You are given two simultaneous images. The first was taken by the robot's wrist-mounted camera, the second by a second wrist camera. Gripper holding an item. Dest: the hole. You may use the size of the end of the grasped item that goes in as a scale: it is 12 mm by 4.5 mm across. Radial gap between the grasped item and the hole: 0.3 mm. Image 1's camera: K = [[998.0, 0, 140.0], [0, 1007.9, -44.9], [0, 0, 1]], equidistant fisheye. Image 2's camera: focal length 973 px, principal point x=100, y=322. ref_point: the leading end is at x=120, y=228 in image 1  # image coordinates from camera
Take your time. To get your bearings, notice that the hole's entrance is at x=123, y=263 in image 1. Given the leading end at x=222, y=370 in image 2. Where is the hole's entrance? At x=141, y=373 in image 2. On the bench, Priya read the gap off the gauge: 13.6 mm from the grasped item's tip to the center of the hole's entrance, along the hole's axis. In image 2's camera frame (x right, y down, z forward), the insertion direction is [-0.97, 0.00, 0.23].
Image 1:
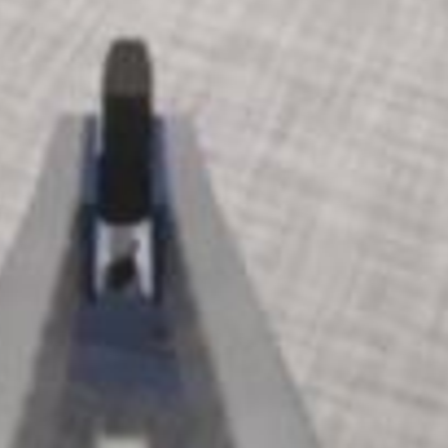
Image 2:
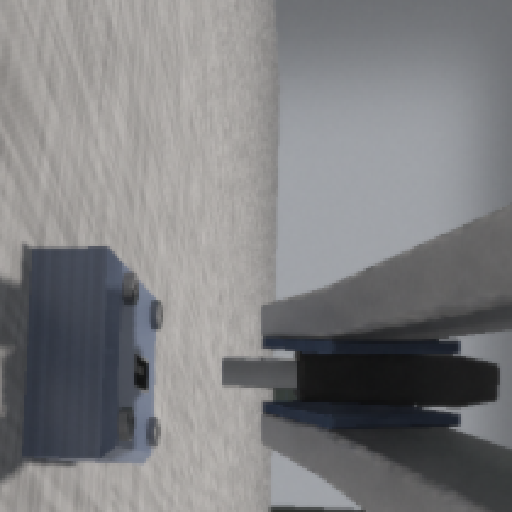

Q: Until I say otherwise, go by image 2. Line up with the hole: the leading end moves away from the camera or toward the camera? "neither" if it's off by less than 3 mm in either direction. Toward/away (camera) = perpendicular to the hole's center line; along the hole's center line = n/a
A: neither
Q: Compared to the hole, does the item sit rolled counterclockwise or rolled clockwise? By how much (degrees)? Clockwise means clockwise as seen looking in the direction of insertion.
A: Counterclockwise, 9°
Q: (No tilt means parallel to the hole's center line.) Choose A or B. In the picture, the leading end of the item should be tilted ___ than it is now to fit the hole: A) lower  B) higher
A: A
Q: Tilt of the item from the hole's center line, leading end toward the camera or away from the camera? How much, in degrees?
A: Toward, 5°
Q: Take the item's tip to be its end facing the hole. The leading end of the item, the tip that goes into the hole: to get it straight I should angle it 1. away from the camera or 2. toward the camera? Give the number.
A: 1
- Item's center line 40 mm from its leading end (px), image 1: x=128, y=75
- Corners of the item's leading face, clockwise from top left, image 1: x=108, y=202, x=132, y=203, x=132, y=256, x=107, y=255
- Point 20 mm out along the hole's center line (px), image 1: x=124, y=209
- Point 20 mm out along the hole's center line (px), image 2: x=262, y=375
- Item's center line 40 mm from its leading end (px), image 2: x=475, y=380
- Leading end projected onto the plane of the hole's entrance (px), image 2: x=141, y=369
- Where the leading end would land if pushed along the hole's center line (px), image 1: x=120, y=264
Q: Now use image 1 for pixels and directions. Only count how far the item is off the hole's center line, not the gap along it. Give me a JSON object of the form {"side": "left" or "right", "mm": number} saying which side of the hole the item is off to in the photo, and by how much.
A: {"side": "left", "mm": 0.7}
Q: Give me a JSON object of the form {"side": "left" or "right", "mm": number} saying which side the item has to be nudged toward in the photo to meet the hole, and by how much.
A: {"side": "right", "mm": 0.7}
